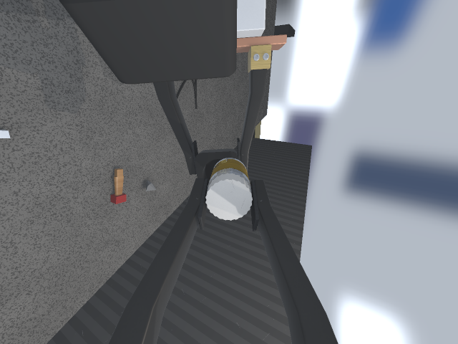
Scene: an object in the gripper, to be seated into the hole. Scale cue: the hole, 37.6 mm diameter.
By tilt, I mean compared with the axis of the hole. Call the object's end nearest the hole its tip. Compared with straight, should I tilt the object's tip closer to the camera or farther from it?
Farther from the camera.

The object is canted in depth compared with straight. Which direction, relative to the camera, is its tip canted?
Toward the camera

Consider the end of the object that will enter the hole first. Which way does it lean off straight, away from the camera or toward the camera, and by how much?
Toward the camera, 4°

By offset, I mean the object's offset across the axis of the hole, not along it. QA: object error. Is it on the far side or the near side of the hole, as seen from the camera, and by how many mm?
Near side, 7.0 mm

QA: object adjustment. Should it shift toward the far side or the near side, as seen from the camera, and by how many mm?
Far side, 7.0 mm

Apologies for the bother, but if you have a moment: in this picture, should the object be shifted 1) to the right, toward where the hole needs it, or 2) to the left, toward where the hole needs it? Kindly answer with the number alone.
2

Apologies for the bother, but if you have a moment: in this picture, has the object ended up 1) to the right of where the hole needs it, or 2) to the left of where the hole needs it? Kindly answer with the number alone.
1
